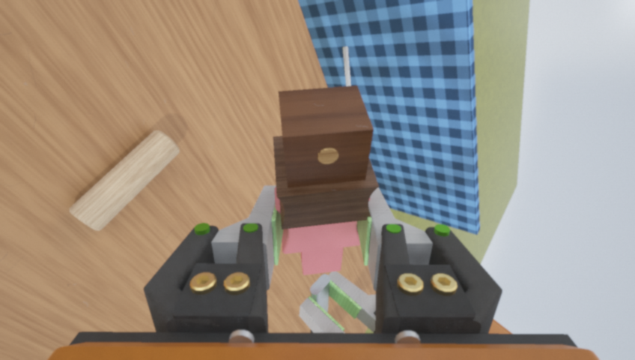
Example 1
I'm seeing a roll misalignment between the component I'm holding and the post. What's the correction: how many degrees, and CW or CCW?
41° CCW
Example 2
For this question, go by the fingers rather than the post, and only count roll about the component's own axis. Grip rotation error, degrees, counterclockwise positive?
+8°
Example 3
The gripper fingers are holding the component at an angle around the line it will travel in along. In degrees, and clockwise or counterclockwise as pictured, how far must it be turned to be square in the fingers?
8 degrees, clockwise
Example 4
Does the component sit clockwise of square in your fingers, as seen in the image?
No
